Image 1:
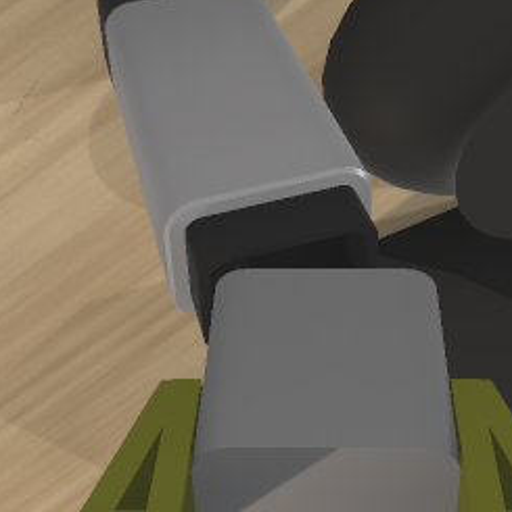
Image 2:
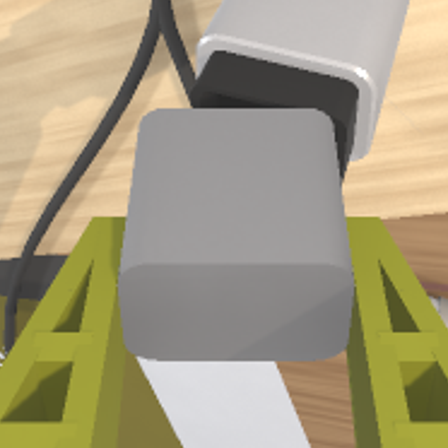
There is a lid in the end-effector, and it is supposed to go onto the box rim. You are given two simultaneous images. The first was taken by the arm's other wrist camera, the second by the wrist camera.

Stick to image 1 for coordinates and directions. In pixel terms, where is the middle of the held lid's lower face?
[326, 321]
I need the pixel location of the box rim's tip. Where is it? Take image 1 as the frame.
[291, 286]
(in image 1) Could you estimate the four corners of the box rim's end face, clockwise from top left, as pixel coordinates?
[196, 264], [378, 220], [375, 305], [204, 351]
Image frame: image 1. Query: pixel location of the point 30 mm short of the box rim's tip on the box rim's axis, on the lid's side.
[378, 492]
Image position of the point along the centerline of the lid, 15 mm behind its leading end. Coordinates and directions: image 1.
[326, 426]
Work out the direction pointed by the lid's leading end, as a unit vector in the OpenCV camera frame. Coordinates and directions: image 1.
[0.00, -0.51, 0.86]
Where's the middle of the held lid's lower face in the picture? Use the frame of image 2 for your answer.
[236, 154]
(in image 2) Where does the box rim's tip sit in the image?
[266, 138]
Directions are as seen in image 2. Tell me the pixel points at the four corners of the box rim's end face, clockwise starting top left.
[190, 82], [348, 121], [341, 195], [193, 154]
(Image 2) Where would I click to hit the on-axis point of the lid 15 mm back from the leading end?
[236, 246]
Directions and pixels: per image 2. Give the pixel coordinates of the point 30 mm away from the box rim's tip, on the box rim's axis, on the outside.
[190, 321]
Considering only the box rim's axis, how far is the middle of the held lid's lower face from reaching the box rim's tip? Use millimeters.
5.6 mm
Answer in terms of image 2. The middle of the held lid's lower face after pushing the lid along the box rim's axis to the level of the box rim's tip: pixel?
[248, 126]
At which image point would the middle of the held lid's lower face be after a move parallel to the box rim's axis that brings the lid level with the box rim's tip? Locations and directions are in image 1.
[312, 289]
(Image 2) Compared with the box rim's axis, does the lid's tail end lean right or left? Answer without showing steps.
right
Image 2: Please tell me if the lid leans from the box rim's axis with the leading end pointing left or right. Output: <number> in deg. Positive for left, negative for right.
18
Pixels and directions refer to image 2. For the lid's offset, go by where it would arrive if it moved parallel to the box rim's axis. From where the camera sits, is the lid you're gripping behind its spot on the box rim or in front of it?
In front
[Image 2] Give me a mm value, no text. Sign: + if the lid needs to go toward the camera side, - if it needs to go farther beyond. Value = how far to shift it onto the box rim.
-0.8
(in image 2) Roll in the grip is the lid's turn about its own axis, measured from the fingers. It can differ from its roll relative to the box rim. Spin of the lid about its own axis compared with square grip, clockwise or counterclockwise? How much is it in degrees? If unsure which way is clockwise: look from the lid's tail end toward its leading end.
0°
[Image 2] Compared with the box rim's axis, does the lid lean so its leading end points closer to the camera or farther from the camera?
farther
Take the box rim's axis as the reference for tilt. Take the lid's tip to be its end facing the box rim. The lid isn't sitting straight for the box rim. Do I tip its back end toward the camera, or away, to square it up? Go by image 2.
Away
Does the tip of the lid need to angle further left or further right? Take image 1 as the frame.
Further left
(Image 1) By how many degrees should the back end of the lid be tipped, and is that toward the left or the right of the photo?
18°, toward the right.
